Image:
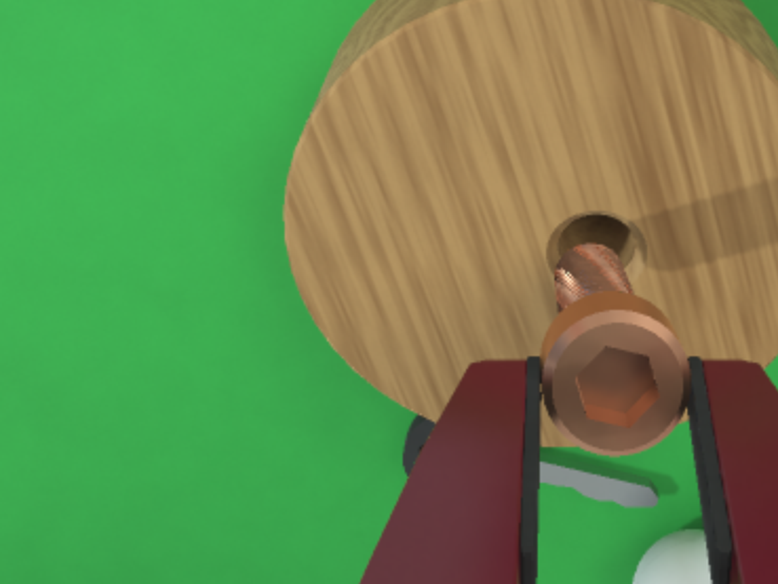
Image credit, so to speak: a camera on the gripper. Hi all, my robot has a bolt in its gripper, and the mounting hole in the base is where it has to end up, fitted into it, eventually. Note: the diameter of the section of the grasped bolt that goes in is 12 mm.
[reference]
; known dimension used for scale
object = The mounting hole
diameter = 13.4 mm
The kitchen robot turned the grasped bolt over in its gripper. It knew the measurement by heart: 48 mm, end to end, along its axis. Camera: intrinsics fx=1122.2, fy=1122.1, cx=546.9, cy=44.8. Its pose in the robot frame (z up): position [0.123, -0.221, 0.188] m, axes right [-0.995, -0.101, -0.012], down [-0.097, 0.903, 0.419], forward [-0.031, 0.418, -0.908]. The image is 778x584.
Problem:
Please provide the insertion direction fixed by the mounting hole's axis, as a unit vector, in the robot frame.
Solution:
[0.00, 0.00, -1.00]
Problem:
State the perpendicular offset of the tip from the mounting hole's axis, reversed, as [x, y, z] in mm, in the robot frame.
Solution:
[-1.5, 0.0, 0.0]
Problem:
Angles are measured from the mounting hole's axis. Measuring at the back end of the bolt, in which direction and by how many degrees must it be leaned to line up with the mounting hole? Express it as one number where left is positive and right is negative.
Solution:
+4°
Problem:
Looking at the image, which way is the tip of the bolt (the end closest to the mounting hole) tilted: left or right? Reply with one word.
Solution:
left
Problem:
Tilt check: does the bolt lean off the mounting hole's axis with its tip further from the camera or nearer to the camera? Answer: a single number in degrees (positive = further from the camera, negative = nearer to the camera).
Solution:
20
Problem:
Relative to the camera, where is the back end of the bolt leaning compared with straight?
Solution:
Toward the camera
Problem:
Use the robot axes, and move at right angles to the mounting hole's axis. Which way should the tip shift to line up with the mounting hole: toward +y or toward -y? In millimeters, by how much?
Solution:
0.0 mm
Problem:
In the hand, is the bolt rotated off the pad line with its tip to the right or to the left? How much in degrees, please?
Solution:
3° left
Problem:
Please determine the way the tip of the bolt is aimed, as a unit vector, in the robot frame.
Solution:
[0.01, 0.35, -0.94]
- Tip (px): [589, 276]
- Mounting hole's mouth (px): [596, 253]
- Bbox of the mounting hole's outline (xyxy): [558, 221, 635, 285]
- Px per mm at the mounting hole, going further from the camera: 4.9
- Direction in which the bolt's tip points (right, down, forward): [-0.04, -0.08, 1.00]
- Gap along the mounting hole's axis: 6.8 mm
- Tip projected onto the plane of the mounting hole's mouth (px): [588, 252]
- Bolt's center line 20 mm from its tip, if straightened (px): [592, 358]
